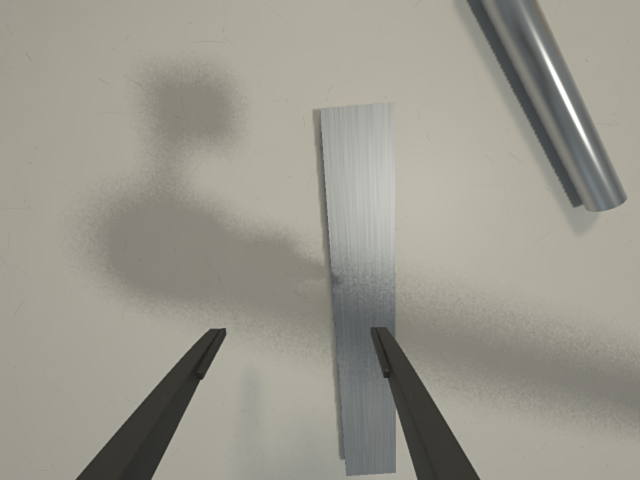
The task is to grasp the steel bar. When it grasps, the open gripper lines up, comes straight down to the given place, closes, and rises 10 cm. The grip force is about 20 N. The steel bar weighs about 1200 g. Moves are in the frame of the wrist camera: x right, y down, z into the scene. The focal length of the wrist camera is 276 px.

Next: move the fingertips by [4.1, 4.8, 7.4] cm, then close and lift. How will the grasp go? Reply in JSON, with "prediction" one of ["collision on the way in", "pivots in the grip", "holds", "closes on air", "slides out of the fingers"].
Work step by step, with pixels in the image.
Open fingertips: [315, 363] and [407, 362]
Their height above the table: 0.6 cm
Way in: clear.
The fingers overlap it by 0.7 cm from their tips.
Width at the pads: 4.1 cm
Once gripped, the pads press on it head-on.
Weight: about 1200 g
Center of mass: [364, 321], 3.5 cm horizontally from the middle of where it's gripped
That's more twist than the pads can resist.
Answer: {"prediction": "pivots in the grip"}

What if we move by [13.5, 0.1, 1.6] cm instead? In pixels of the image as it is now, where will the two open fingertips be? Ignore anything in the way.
[488, 324] and [616, 323]

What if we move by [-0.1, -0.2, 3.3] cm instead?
[243, 309] and [357, 308]
